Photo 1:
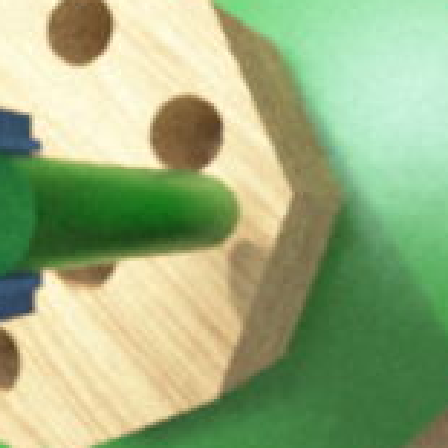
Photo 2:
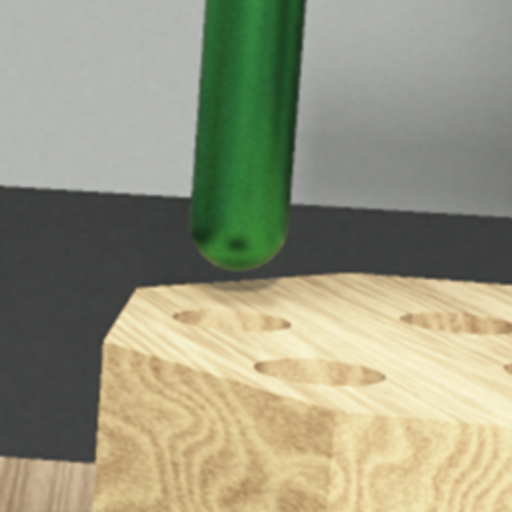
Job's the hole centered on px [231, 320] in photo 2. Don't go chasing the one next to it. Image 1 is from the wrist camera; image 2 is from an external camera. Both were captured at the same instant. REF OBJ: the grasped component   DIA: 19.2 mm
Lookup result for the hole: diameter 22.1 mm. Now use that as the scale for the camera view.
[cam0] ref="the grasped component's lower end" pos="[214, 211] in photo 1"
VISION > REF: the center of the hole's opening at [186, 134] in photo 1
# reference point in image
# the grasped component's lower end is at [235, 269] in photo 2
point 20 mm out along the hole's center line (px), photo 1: [154, 127]
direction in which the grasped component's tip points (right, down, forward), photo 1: [0.35, 0.02, 0.94]
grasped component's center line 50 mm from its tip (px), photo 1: [127, 212]
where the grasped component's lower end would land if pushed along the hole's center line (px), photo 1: [222, 211]
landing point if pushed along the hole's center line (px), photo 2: [233, 299]

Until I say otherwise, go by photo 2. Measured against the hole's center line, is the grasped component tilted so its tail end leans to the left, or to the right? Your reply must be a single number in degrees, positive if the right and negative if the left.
0
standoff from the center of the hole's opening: 6.0 mm
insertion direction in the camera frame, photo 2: [-0.04, 0.98, 0.19]
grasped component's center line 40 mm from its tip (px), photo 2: [250, 64]

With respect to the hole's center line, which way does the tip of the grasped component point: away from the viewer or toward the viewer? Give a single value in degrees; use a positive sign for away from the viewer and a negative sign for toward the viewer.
0

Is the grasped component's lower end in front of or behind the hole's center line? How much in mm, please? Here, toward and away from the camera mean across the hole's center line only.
behind, 23.3 mm

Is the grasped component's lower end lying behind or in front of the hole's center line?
behind

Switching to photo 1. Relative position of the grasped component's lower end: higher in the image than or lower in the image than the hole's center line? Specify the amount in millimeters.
lower, 19.5 mm

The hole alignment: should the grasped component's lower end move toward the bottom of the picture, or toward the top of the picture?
up
